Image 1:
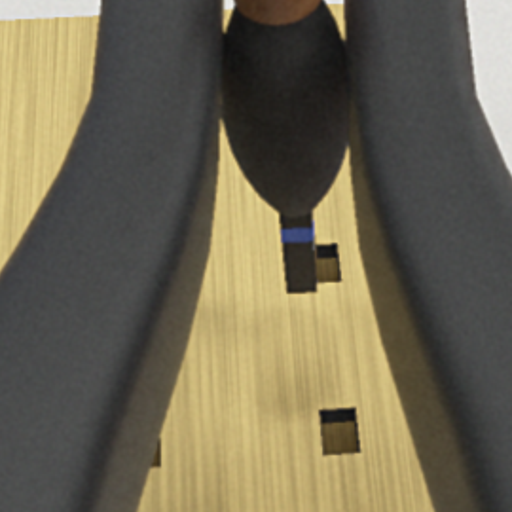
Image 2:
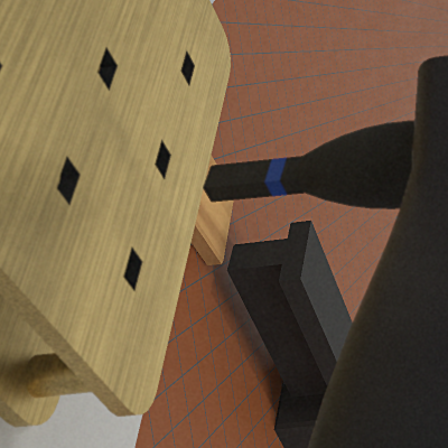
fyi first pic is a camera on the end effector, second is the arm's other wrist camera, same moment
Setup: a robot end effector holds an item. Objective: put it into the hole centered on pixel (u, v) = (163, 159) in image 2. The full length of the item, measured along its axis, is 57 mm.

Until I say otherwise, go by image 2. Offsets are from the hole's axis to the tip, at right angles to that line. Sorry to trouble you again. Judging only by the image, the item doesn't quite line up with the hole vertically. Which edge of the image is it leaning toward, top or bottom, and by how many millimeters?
Bottom, 3.8 mm
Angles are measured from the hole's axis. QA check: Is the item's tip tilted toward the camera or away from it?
The tip is tilted 5° away from the camera.
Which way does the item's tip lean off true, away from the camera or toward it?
Away
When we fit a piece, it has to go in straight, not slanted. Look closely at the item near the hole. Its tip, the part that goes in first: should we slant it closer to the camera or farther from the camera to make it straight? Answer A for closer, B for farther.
A
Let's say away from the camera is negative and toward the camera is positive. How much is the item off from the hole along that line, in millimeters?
+7.0 mm
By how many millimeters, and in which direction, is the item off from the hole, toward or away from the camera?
7.0 mm toward the camera
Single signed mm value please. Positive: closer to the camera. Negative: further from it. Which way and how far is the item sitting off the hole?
7.0
